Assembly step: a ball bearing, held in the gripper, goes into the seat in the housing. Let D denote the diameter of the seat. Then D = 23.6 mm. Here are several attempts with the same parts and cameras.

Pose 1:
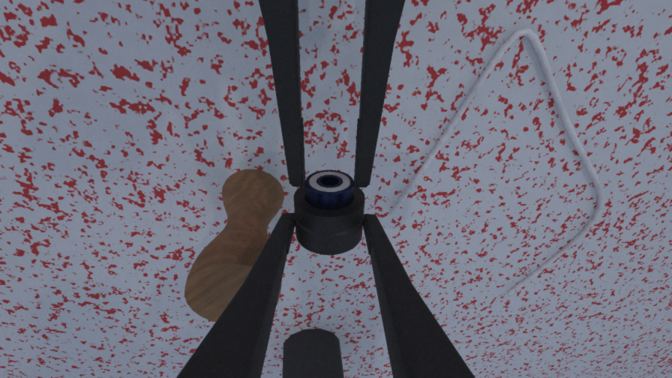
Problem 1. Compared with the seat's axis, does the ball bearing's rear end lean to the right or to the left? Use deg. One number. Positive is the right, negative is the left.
0
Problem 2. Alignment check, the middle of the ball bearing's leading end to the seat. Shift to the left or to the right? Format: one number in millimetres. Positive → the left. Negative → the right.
0.0

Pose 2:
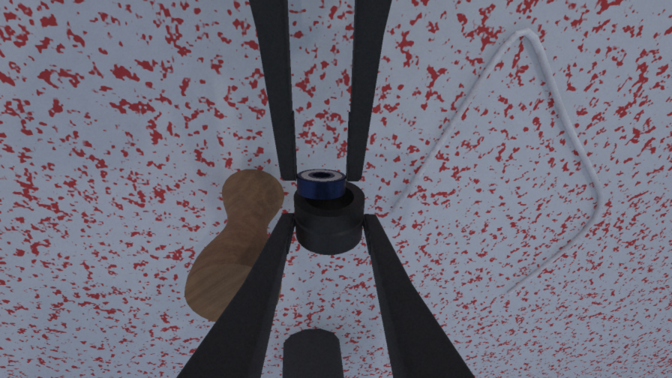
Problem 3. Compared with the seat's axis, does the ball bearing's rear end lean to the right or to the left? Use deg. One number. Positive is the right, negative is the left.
1
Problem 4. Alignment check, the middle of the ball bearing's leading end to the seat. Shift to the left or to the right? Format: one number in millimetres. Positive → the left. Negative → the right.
-4.0

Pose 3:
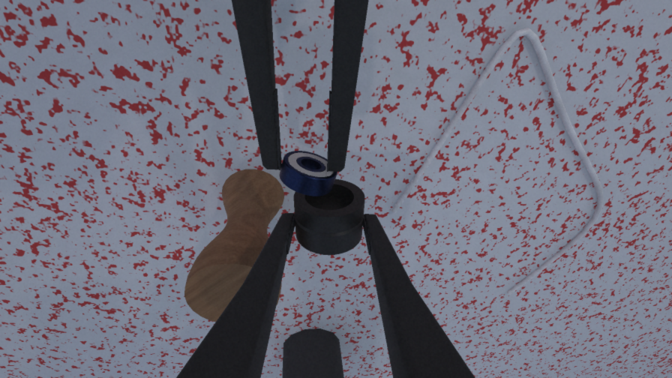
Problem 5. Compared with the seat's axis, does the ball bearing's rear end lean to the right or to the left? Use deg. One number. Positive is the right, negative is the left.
17
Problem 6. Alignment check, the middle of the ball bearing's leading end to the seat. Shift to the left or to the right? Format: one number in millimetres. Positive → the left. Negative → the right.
-10.4
